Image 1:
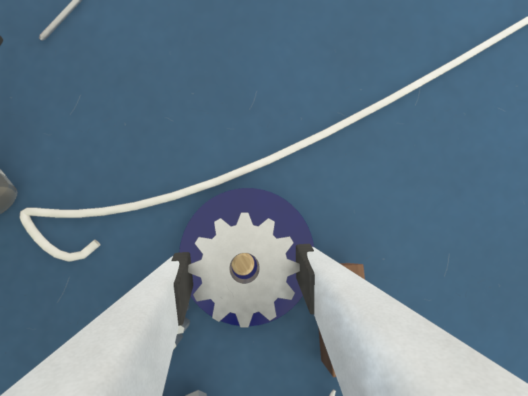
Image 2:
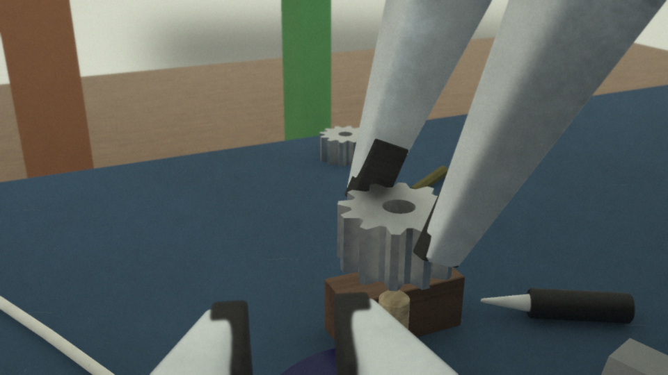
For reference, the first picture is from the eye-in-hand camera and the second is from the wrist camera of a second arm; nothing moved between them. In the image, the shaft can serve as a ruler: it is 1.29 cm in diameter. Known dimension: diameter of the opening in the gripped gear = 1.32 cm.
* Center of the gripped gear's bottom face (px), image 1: (244, 266)
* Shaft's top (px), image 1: (242, 263)
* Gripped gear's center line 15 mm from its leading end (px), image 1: (244, 267)
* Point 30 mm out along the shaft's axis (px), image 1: (242, 265)
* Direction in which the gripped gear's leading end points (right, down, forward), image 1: [-0.06, 0.19, 0.98]
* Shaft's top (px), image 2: (394, 295)
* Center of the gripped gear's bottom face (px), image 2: (396, 259)
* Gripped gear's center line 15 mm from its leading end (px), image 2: (398, 226)
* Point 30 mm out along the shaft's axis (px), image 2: (397, 230)
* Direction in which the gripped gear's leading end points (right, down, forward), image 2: [0.00, 0.92, 0.39]
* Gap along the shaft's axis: 16 mm
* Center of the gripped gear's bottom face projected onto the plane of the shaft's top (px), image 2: (395, 293)
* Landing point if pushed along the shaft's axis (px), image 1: (244, 264)

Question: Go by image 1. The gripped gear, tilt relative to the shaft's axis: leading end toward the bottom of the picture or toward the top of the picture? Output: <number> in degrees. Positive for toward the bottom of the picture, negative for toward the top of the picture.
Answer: 0

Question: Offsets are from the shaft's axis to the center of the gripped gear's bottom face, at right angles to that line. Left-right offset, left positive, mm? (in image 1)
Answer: -1 mm

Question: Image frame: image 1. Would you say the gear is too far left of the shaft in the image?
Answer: No

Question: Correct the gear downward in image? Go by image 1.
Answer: No

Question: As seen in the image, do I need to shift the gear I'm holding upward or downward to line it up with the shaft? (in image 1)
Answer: upward

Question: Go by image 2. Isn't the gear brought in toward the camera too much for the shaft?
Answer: No

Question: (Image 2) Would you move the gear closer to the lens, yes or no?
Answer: Yes
